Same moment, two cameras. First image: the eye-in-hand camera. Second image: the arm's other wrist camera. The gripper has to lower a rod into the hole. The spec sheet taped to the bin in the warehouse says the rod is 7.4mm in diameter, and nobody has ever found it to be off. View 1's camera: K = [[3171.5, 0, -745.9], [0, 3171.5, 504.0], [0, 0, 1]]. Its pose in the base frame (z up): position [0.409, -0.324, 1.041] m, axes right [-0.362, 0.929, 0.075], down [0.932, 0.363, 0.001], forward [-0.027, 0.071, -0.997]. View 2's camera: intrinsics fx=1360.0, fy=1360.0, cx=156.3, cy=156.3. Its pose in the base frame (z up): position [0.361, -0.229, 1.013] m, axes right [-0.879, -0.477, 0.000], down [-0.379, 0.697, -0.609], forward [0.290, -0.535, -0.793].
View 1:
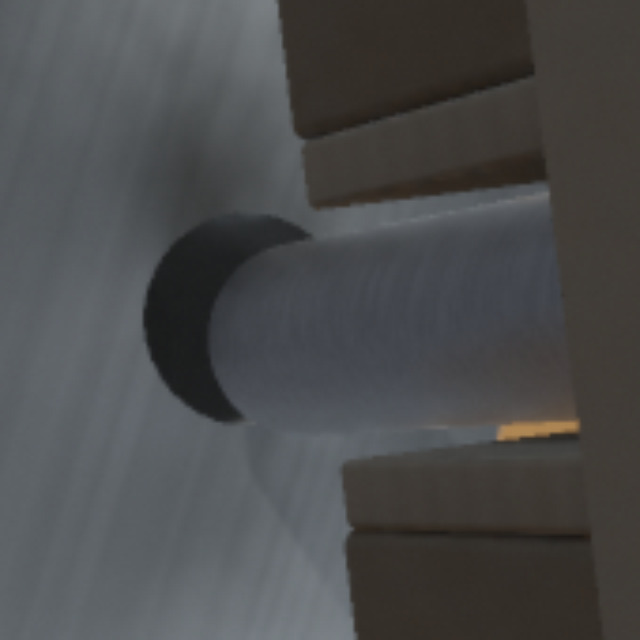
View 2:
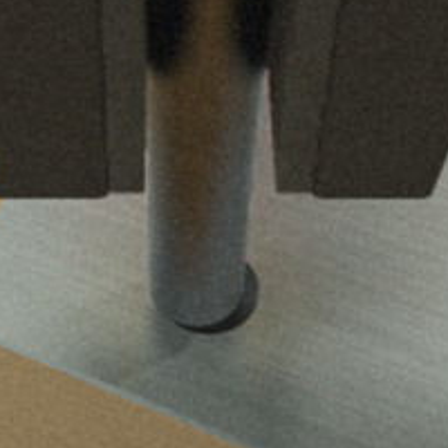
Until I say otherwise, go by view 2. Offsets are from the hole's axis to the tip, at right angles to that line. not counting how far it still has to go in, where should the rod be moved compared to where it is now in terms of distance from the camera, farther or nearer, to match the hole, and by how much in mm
farther, 1.1 mm
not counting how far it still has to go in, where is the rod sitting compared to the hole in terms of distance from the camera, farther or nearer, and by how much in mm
nearer, 1.1 mm
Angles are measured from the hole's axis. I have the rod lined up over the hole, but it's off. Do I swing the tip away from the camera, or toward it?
Toward the camera.
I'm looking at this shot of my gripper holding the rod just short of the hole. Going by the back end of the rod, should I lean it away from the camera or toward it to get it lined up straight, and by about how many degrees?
Away from the camera, 3°
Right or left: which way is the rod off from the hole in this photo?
It's off to the left.
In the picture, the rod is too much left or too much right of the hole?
Too much left
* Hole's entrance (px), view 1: [247, 319]
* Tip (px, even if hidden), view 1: [292, 340]
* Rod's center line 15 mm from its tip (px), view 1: [489, 315]
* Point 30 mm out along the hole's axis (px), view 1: [639, 261]
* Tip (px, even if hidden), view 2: [195, 288]
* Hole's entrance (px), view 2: [207, 289]
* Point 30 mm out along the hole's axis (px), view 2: [222, 35]
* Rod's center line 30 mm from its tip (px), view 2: [207, 44]
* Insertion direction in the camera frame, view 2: [0.00, 0.61, 0.79]
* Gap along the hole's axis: 1.7 mm
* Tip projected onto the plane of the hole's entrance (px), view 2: [195, 299]
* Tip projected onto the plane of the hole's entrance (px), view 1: [275, 342]
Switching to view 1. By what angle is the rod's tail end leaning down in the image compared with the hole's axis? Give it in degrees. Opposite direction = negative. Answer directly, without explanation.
0
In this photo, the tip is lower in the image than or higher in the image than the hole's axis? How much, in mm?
Lower, 1.1 mm
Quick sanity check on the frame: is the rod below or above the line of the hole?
Below
